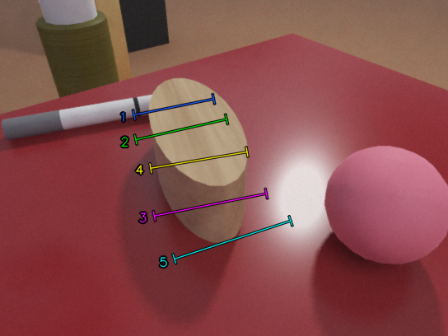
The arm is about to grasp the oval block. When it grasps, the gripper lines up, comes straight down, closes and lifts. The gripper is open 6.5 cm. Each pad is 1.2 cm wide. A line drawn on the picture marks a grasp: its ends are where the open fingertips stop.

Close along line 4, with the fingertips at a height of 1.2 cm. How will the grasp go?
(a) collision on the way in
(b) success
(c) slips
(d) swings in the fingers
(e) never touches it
b
